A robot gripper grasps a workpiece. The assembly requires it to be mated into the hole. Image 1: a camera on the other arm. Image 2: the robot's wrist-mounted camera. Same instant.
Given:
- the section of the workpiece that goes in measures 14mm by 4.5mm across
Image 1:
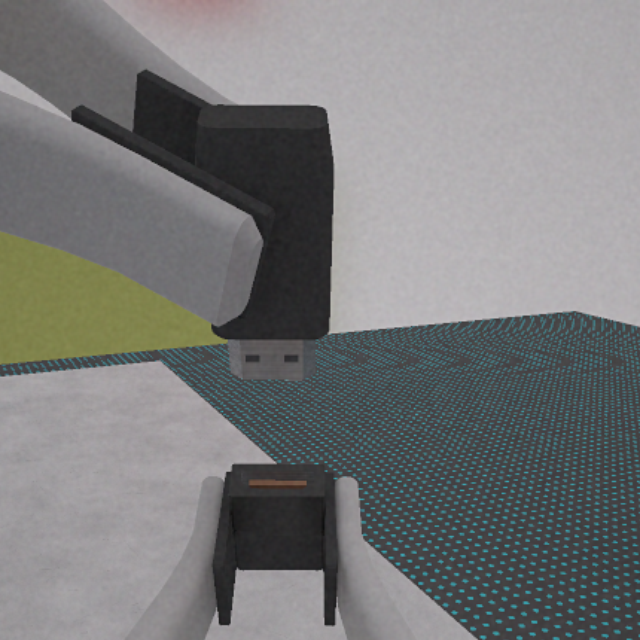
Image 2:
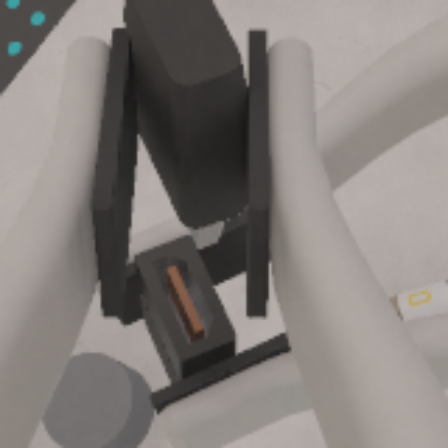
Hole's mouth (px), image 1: (277, 479)
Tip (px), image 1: (273, 372)
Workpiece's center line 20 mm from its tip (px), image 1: (268, 258)
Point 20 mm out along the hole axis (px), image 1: (274, 397)
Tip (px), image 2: (193, 200)
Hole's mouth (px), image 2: (185, 296)
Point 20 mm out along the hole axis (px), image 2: (179, 232)
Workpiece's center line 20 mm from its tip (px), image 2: (188, 116)
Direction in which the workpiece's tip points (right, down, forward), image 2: [-0.02, 0.51, 0.86]
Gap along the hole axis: 27 mm
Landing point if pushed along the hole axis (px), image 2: (198, 289)
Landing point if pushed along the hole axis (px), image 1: (277, 488)
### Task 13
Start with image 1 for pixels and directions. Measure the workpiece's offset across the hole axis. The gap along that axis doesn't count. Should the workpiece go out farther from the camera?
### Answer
Yes
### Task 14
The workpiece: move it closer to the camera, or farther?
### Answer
Farther
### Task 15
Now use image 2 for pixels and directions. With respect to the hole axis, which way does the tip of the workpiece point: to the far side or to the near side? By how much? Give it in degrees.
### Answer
0.0 deg
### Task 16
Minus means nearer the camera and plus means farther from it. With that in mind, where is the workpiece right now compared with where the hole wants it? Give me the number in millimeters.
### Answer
+1 mm
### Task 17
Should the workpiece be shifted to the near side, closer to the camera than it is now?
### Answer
Yes
